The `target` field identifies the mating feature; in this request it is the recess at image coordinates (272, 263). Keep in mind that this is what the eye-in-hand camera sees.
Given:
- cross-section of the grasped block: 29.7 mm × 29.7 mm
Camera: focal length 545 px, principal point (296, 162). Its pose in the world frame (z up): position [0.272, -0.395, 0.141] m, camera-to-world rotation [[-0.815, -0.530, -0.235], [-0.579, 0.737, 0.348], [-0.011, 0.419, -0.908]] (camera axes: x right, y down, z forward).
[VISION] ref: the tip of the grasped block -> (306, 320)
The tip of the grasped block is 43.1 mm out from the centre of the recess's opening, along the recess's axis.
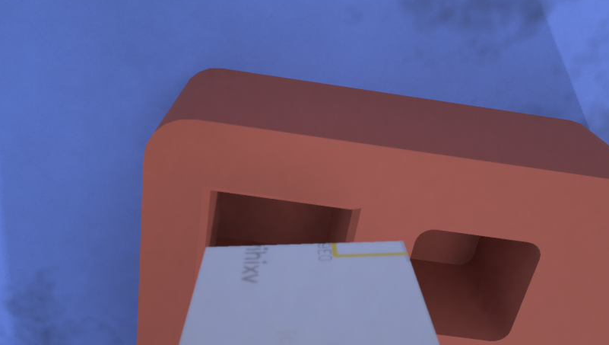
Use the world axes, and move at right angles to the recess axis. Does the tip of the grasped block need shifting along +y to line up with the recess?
Yes

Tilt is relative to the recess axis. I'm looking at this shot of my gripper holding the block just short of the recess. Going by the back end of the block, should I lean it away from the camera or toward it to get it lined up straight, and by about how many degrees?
Away from the camera, 1.8°

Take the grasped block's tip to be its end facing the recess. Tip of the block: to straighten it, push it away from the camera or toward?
Toward

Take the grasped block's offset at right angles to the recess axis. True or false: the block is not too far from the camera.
True

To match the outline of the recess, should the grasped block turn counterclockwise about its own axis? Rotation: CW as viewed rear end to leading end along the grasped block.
No

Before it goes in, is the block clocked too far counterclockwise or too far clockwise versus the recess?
counterclockwise

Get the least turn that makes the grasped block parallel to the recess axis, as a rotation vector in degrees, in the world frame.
[-2, 0, 0]

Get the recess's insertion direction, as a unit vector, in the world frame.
[0.00, 0.00, -1.00]

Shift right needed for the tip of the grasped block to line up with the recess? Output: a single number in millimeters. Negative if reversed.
-7.3

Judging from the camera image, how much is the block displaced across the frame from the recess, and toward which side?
7.3 mm toward the right

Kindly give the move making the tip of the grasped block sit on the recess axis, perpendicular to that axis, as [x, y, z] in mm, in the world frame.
[-4.5, 20.5, 0.0]

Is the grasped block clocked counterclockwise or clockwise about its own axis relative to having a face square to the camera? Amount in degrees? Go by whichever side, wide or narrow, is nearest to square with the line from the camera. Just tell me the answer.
0.0 deg
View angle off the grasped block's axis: 39.2 deg
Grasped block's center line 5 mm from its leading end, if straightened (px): (307, 343)
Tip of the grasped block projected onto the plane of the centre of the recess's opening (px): (305, 194)
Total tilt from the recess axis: 2.0 deg
